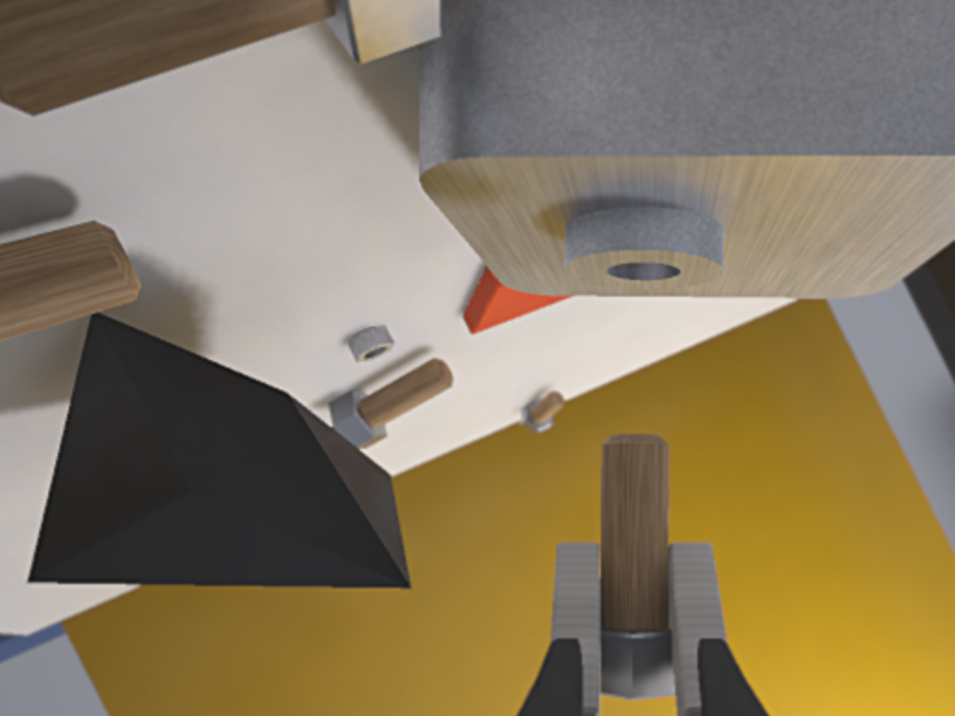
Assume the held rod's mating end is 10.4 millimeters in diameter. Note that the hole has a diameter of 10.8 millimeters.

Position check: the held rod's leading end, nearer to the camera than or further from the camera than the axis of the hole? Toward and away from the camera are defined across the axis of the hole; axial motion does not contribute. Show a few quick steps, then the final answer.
Tip at (635, 435), hole at (643, 271)
Gap along the axis ≈ 23.6 mm
Pushed straight in, it lands at (639, 279)
Its miss has a component of 8.2 px further from the camera
Scale that way ≈ 1.63 px/mm
Offset = 8.2 / 1.63 = 5.0 mm
So: Further
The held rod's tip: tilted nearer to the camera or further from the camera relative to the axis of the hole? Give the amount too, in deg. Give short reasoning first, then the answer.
If it were straight, the held rod would be seen about 88° from end-on
It's seen about 85° from end-on
Its back end leans 88 - 85 = 3° nearer to the camera, so its tip points further from the camera
So: Further, 3 degrees
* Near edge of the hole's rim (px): (643, 262)
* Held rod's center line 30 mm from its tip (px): (633, 632)
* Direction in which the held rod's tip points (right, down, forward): [0.01, -1.00, 0.01]
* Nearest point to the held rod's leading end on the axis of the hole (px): (639, 434)
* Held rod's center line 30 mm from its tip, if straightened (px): (630, 630)
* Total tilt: 3 degrees
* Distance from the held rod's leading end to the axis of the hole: 5.0 mm
